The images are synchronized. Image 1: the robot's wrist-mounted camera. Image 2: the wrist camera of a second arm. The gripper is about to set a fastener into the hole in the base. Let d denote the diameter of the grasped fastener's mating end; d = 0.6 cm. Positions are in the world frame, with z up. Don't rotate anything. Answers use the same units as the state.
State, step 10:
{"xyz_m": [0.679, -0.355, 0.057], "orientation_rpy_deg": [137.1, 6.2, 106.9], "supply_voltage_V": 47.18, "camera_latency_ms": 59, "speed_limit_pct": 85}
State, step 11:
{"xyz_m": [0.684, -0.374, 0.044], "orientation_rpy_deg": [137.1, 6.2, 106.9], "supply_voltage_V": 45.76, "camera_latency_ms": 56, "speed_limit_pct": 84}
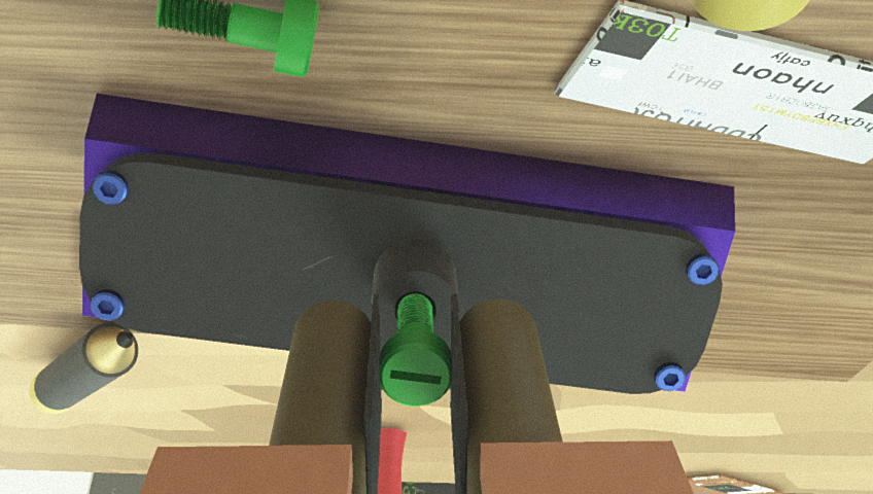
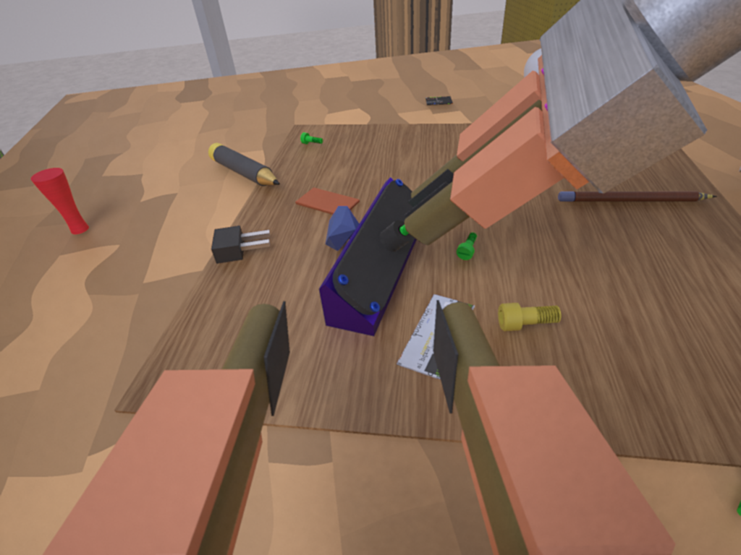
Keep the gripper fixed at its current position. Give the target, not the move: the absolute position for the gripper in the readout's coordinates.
[0.684, -0.374, 0.044]
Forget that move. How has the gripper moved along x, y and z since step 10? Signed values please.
[0.005, -0.019, -0.013]
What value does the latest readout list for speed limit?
84%
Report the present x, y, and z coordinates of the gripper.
[0.684, -0.374, 0.044]
